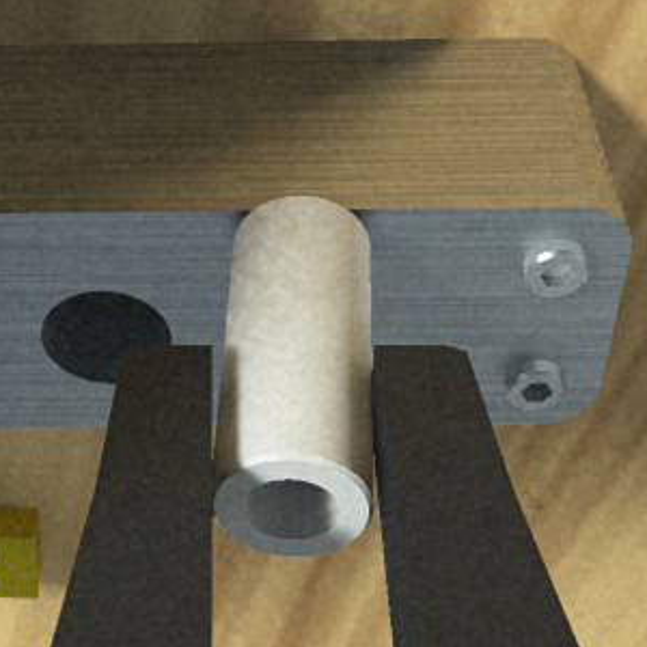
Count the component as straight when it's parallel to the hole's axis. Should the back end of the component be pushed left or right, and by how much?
Right, 3°

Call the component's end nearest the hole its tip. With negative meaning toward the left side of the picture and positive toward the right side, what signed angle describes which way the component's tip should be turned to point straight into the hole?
-3°

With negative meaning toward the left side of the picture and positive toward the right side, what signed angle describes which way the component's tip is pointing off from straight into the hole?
+3°

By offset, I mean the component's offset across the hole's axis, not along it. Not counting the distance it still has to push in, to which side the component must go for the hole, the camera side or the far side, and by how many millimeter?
To the far side, 12 mm.

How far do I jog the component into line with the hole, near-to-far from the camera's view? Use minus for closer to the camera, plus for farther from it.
+12 mm

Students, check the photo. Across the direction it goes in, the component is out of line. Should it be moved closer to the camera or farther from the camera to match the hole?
Farther

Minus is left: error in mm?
15 mm
